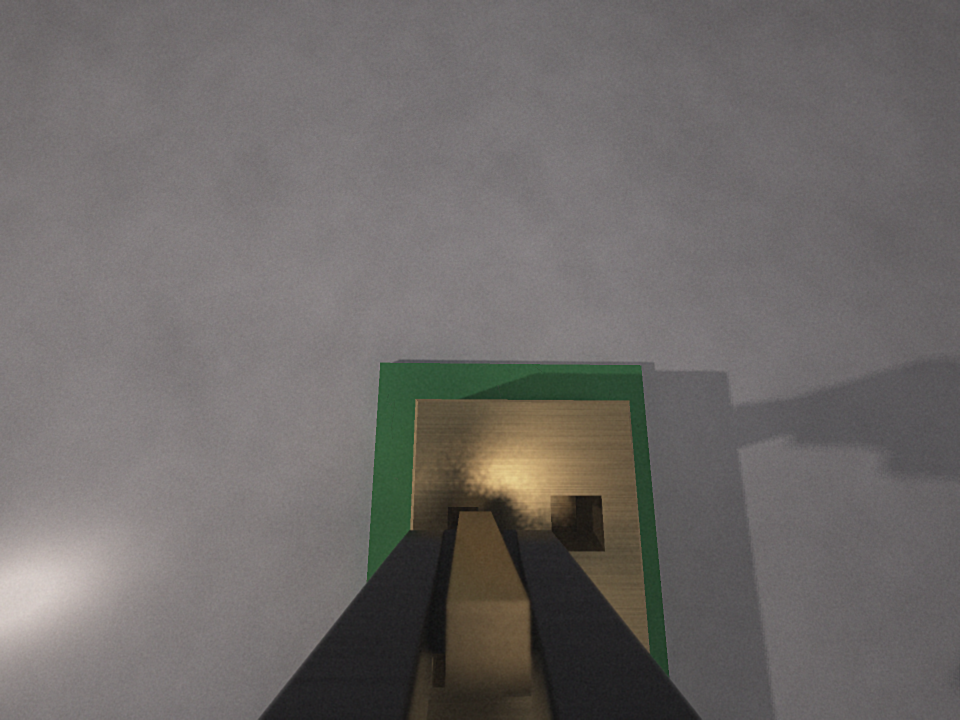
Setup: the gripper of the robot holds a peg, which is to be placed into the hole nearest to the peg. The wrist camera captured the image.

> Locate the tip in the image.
(475, 528)
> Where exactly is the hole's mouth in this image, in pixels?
(463, 523)
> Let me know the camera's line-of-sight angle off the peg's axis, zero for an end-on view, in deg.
9.4°
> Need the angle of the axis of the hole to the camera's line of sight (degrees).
8.7°
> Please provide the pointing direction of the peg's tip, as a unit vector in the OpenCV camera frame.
[-0.03, 0.23, 0.97]
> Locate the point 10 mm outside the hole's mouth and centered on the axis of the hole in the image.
(462, 529)
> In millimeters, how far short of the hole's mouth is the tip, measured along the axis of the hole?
Can't tell exactly from nearly end-on: probably 0 to 14 mm. A side view would help.
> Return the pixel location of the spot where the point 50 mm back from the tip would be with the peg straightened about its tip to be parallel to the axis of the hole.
(480, 580)
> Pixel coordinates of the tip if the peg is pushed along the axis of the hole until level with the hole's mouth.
(474, 525)
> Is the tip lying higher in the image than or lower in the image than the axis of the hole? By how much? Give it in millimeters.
Lower, 0.6 mm
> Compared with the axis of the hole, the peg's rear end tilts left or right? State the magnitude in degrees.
Right, 0.1°
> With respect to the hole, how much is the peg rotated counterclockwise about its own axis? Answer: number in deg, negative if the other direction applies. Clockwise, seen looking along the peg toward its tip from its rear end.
0.0
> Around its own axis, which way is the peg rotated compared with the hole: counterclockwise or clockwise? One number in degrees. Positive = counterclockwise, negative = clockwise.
0.0
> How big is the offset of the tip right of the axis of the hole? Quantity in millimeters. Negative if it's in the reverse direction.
+3.5
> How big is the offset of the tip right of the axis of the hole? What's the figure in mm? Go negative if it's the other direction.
+3.5
